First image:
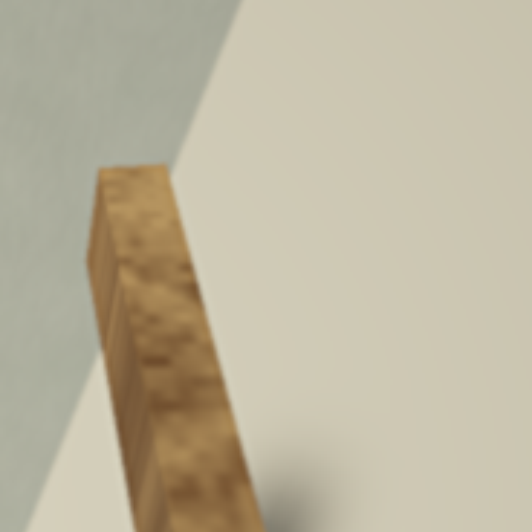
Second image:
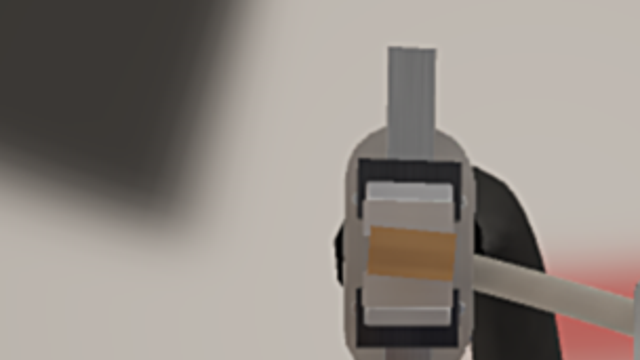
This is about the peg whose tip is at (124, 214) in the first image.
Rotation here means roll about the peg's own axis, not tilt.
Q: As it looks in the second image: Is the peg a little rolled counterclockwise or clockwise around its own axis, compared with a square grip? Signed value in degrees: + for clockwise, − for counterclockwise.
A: 4
